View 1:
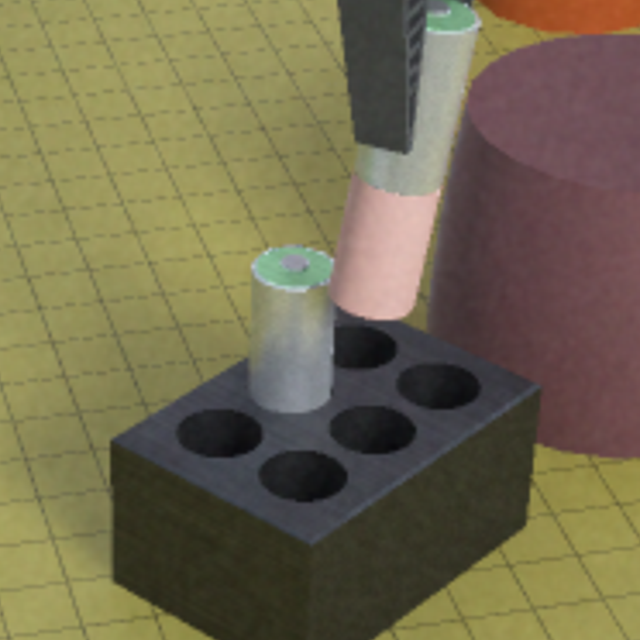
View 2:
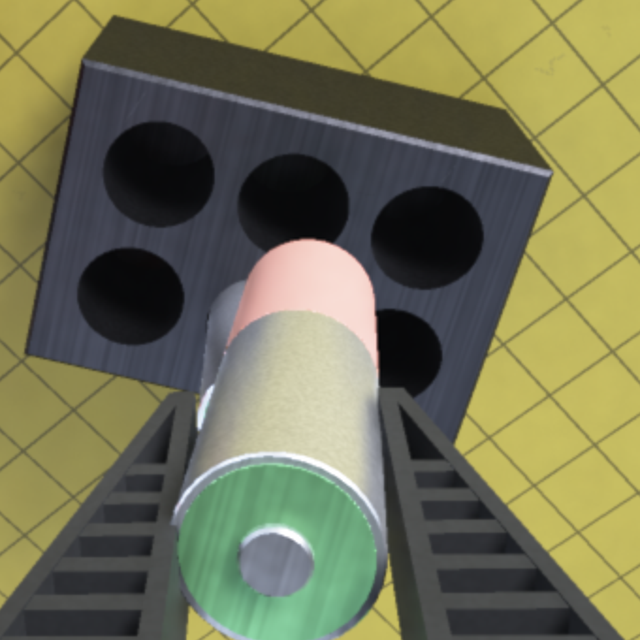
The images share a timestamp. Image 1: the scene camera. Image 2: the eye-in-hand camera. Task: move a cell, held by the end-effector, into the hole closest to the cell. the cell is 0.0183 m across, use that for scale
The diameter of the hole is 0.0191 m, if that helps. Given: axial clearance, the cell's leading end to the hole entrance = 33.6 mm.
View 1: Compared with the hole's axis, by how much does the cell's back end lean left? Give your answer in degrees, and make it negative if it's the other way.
-8

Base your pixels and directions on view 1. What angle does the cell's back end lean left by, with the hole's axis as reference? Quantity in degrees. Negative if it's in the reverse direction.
-8

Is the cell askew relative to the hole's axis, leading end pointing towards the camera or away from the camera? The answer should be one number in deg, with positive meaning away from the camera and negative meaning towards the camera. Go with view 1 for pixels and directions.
-2

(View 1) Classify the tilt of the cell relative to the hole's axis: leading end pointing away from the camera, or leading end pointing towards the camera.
Towards

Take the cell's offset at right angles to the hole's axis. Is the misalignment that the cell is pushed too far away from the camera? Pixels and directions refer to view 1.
No

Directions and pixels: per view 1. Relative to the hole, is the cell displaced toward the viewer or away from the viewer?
Toward the viewer
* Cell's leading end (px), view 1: (370, 298)
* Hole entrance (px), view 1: (372, 429)
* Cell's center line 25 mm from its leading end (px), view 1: (394, 192)
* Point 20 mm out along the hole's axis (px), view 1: (377, 351)
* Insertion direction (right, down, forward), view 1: [-0.01, 0.79, 0.61]
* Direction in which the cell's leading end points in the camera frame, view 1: [-0.15, 0.79, 0.59]
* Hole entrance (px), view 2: (293, 207)
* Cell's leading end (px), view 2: (308, 301)
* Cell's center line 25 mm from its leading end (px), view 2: (299, 370)
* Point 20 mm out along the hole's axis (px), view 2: (296, 253)
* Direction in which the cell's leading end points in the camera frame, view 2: [0.13, -0.22, 0.97]
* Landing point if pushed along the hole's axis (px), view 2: (301, 216)
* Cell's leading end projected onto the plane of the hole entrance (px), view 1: (362, 430)

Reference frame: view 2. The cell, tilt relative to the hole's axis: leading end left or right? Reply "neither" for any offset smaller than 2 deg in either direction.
Right

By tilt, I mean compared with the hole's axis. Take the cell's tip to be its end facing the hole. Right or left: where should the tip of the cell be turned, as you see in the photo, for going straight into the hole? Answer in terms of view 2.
left
